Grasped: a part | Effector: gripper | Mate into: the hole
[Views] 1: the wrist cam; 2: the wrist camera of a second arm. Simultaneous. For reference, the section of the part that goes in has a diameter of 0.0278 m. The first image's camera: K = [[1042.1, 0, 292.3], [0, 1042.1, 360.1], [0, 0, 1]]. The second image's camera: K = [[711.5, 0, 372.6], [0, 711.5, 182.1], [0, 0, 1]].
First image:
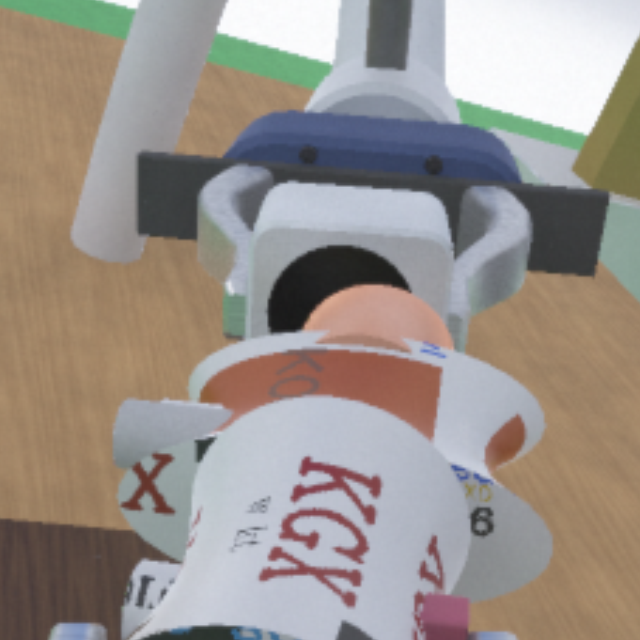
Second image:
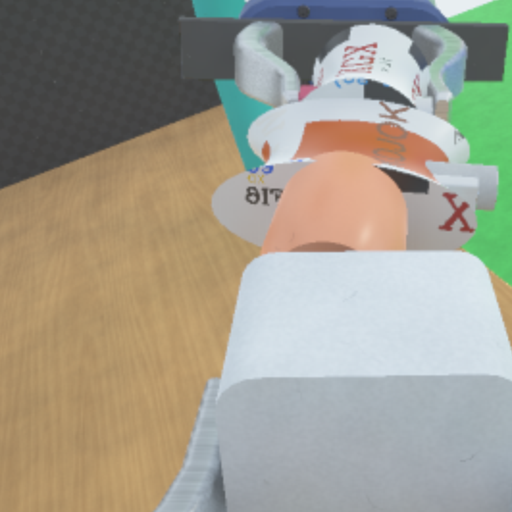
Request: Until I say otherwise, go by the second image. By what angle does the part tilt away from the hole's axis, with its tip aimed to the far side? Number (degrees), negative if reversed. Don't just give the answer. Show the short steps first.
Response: Tip at [327, 289]
50 mm back along its center line: [354, 164]
If it were straight, that would be at [331, 164]
The difference has a component of 0.7 px to the near side
At about 3.63 px/mm, that's 0.7 / 3.63 = 0.2 mm
Its rear end leans asin(0.2 / 50) = 0° that way
So: 0

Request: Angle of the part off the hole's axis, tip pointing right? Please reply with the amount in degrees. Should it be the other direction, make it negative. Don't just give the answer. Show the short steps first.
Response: Tip at [327, 289]
50 mm back along its center line: [354, 164]
If it were straight, that would be at [331, 164]
The difference has a component of 22.9 px right
At about 4.09 px/mm, that's 22.9 / 4.09 = 5.6 mm
Its rear end leans asin(5.6 / 50) = 6° that way, so its tip points left
So: -6
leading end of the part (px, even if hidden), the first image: [379, 344]
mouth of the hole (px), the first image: [340, 315]
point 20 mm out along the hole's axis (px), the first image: [337, 358]
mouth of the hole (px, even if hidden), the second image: [370, 336]
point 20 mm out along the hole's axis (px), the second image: [367, 267]
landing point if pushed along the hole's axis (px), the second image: [325, 336]
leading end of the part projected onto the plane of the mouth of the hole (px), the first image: [379, 317]
